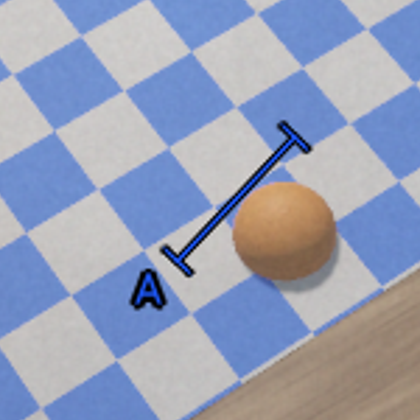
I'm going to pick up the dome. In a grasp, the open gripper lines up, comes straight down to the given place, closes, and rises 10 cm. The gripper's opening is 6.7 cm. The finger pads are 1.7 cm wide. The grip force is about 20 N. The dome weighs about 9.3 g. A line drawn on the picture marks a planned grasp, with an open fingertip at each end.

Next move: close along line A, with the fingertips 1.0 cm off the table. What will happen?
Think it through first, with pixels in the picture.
Open fingertips: (177, 261) and (294, 137)
Way in: clear.
The fingers overlap it by 0.6 cm from their tips.
They meet a corner or a slope.
That's too steep for friction to hold.
Answer: It slips out as the fingers close.
